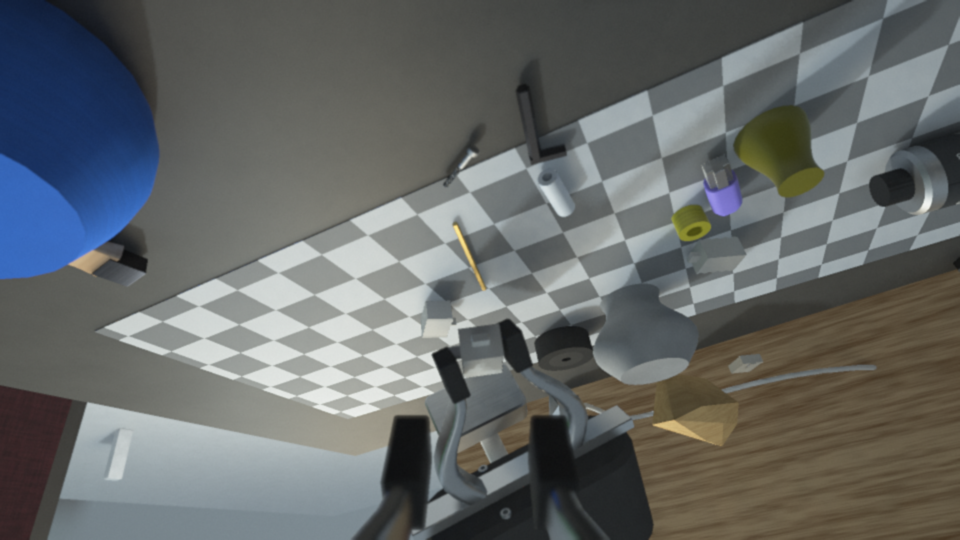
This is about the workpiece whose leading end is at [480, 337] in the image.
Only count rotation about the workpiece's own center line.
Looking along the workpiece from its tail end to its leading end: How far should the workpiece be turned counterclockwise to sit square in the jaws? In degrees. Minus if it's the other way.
-18
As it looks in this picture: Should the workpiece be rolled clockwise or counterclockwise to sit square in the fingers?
Counterclockwise
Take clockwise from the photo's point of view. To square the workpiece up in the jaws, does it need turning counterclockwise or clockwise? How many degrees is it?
Counterclockwise, 18°
